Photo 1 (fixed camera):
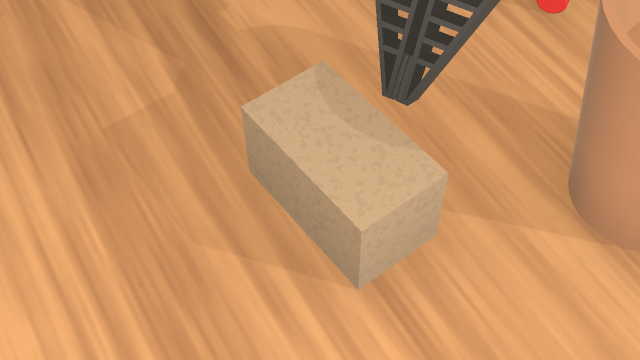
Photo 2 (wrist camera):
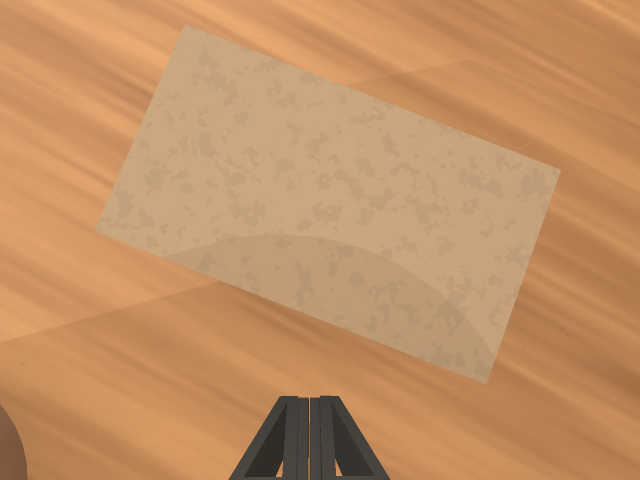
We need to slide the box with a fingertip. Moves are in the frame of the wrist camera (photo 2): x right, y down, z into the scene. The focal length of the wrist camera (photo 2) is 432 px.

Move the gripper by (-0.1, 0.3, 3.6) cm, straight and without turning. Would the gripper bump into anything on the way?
Yes

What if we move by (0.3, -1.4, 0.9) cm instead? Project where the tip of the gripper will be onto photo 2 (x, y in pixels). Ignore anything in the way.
(324, 342)

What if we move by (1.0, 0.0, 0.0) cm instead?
(356, 418)

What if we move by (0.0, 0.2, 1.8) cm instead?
(311, 397)
